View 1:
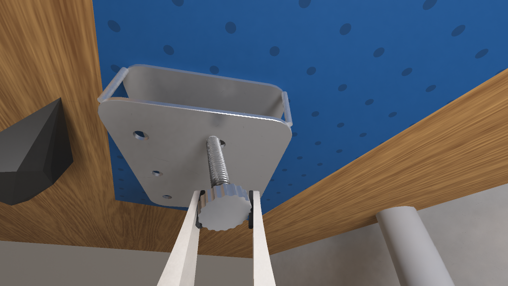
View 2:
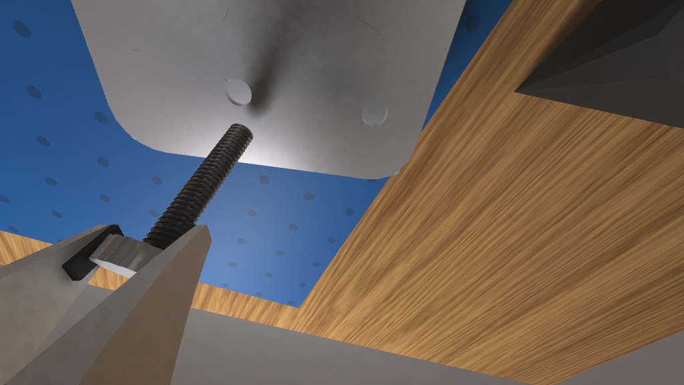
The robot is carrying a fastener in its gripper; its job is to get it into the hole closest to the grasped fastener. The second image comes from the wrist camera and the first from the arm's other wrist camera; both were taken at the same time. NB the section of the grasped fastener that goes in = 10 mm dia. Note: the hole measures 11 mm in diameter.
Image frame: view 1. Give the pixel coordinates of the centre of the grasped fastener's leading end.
(213, 141)
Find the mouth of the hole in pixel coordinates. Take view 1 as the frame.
(218, 143)
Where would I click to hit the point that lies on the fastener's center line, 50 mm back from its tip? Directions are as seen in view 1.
(222, 193)
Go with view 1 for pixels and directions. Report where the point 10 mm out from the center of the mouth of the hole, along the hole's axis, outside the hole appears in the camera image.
(217, 154)
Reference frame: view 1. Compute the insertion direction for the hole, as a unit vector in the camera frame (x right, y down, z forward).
[0.00, -0.78, 0.62]
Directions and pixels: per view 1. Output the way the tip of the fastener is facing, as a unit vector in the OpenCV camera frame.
[-0.26, -0.53, 0.81]
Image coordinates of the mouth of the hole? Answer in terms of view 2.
(238, 92)
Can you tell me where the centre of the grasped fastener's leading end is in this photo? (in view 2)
(242, 132)
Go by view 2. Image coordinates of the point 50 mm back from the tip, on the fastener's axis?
(165, 238)
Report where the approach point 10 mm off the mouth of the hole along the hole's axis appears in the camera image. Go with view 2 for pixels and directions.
(229, 99)
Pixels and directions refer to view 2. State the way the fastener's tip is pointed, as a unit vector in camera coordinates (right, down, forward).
[0.25, -0.78, 0.57]
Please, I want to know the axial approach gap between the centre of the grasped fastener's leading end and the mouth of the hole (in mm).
8.5 mm
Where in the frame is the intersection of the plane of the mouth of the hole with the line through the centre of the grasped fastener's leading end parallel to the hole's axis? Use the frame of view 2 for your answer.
(248, 124)
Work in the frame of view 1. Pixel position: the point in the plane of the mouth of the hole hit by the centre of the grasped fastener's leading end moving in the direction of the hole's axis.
(214, 132)
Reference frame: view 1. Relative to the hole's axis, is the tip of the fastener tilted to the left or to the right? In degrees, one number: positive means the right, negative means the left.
-10
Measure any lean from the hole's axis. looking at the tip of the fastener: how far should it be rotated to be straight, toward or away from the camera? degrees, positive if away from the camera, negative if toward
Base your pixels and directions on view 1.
-21°
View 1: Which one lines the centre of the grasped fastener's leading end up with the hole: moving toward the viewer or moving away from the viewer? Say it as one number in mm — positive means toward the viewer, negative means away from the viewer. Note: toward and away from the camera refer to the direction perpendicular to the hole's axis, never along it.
-13.0
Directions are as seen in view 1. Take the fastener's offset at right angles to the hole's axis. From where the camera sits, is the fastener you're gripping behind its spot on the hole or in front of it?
In front
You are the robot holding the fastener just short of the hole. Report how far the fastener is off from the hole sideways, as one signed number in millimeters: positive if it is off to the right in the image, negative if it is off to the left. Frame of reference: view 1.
-4.3 mm
